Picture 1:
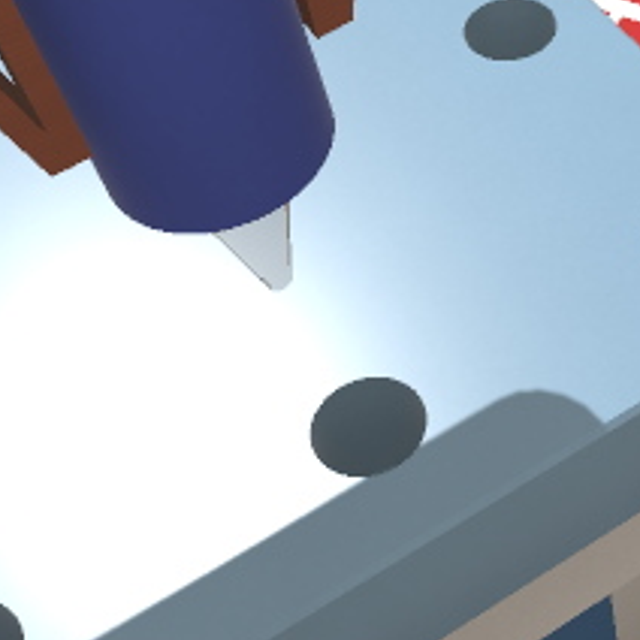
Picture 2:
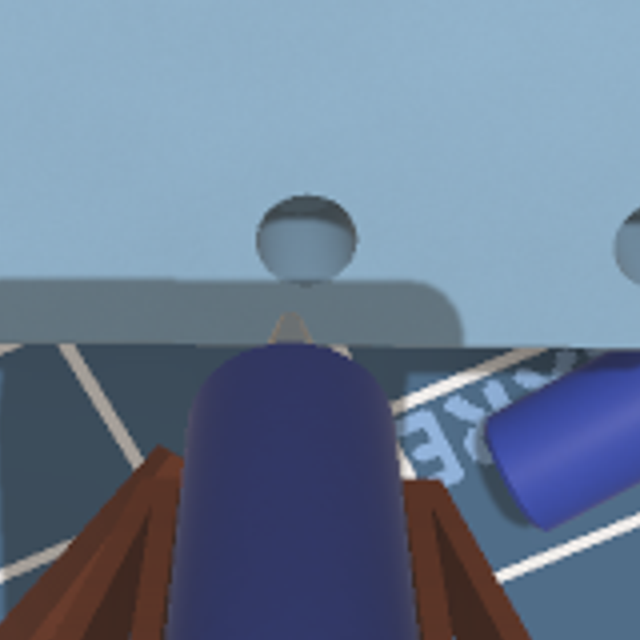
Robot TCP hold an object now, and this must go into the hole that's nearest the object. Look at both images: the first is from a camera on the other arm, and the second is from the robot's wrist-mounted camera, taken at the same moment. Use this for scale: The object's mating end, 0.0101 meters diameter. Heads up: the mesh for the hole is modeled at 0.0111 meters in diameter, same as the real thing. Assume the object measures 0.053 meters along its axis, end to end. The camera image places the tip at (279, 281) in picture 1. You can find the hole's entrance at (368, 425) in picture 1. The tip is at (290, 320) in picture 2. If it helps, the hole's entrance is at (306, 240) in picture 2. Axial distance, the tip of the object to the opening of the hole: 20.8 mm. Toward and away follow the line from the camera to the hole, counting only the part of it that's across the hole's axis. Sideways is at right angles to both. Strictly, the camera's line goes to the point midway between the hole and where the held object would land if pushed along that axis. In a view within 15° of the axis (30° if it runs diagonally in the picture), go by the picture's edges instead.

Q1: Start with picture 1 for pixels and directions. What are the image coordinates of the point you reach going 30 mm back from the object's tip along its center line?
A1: (167, 22)
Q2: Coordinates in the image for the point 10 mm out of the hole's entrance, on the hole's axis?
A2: (347, 364)
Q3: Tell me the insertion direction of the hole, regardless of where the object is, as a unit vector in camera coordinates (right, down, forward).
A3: [0.04, 0.67, 0.74]
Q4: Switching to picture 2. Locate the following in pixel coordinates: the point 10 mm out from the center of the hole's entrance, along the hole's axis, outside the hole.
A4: (310, 289)
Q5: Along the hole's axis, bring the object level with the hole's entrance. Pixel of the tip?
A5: (284, 214)
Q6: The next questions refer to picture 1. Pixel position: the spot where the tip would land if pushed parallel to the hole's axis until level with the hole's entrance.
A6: (329, 416)
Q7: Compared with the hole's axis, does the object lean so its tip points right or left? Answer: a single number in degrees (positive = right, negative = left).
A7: +2
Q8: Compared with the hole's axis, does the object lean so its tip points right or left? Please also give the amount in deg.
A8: Right, 2 degrees
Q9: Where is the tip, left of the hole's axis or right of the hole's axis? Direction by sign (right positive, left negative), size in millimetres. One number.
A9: -3.1
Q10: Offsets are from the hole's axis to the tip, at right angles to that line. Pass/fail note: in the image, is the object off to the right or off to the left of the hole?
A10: Off to the left
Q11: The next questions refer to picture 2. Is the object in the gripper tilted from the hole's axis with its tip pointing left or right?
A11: Right
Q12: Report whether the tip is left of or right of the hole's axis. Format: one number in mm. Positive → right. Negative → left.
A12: -2.2
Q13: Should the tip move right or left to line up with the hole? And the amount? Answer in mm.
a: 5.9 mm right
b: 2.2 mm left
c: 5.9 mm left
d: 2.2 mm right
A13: d
